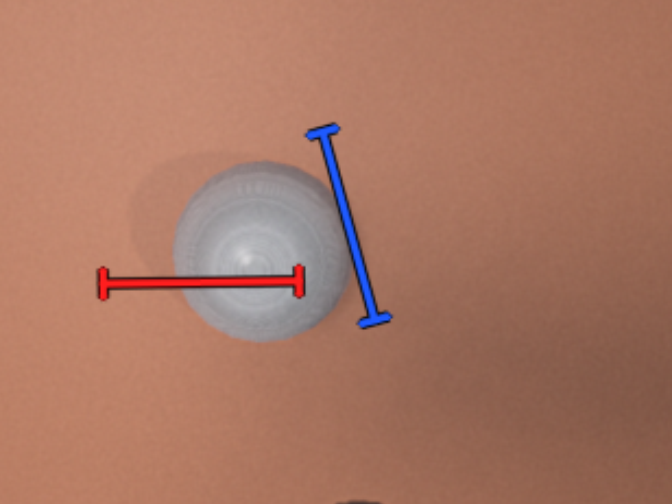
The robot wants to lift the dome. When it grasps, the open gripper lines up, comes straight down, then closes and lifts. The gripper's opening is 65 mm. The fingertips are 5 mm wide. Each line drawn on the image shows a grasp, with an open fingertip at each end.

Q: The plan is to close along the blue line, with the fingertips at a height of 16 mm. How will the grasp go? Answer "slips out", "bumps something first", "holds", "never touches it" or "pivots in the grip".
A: never touches it
